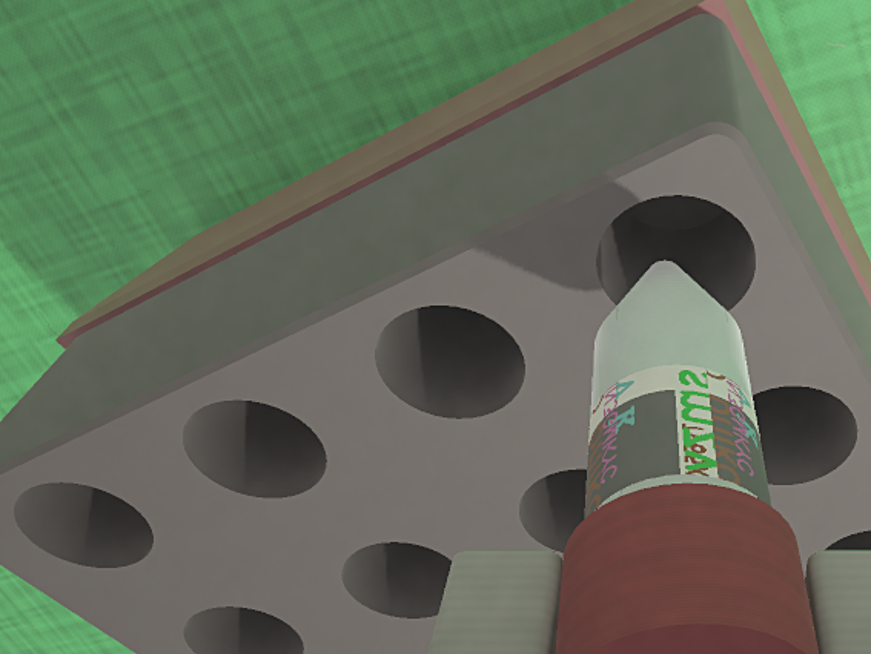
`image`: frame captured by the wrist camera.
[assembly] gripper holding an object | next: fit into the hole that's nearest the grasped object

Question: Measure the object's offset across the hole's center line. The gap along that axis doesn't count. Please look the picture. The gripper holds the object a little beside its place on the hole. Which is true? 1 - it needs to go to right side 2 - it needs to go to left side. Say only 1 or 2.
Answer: 1
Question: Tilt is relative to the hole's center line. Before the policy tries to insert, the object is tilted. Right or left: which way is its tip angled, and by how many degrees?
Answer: Left, 2 degrees
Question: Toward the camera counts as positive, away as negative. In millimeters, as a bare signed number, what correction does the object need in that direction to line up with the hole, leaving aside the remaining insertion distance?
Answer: 1.4
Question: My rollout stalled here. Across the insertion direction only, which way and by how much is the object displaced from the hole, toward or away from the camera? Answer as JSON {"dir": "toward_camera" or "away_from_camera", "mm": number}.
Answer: {"dir": "away_from_camera", "mm": 1.4}
